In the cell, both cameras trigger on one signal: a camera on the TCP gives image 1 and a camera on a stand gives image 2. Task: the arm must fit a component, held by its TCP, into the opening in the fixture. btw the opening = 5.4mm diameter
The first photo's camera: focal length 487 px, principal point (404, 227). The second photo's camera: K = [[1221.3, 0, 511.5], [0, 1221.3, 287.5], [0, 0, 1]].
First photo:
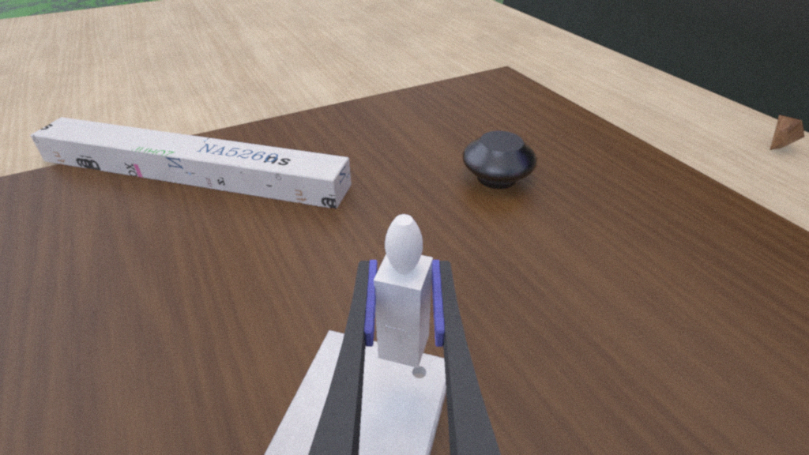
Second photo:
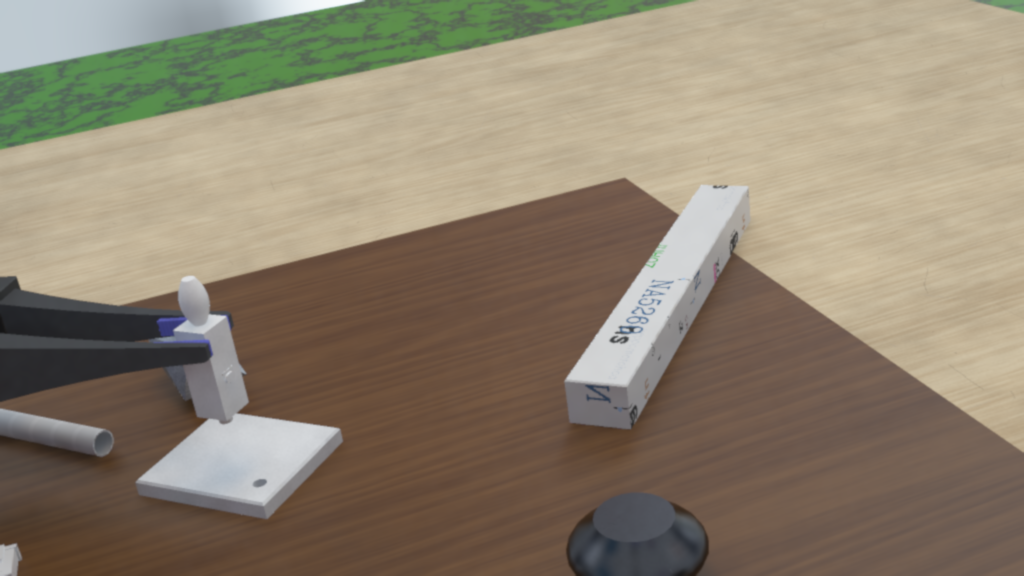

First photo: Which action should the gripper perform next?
Move the component 5 mm right and 10 mm away from the camera. Then slide it straight in.

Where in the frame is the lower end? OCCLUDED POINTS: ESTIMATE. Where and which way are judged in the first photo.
(404, 355)

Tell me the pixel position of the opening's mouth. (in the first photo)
(419, 372)

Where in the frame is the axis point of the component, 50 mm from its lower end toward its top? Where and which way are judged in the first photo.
(403, 241)

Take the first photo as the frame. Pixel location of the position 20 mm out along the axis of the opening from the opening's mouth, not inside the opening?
(420, 338)

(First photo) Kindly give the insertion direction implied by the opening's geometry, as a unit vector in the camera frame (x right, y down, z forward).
[0.00, 0.77, 0.64]

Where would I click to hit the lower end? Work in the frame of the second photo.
(226, 420)

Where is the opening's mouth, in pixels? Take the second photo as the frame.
(259, 483)

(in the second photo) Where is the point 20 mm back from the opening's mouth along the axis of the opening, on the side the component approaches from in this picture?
(247, 436)

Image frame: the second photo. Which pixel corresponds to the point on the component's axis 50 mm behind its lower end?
(193, 297)

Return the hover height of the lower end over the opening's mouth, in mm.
24 mm

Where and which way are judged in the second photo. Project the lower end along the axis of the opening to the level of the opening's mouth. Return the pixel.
(240, 474)

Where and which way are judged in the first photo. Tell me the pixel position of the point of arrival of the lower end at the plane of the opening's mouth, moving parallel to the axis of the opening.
(404, 394)
